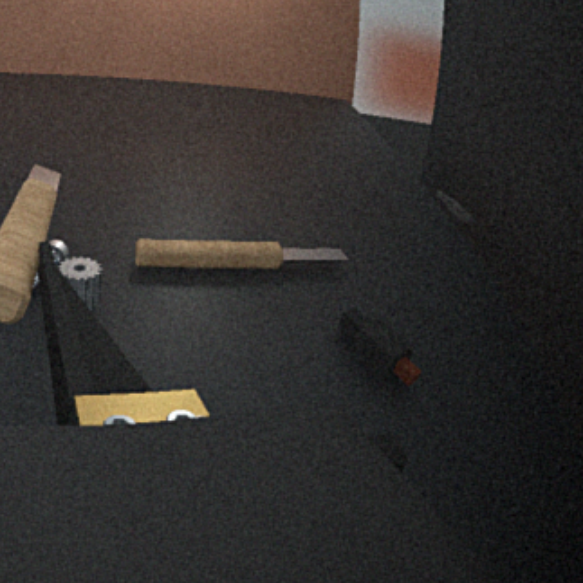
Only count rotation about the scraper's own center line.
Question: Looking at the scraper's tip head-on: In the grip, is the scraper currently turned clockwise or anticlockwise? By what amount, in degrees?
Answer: 18° anticlockwise
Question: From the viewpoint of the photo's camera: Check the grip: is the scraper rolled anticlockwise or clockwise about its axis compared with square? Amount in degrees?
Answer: 18° clockwise
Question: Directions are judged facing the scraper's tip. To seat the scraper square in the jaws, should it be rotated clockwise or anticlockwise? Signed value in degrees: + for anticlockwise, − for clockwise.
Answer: -18
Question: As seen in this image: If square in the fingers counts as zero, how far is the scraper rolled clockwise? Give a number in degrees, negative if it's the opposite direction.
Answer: 18
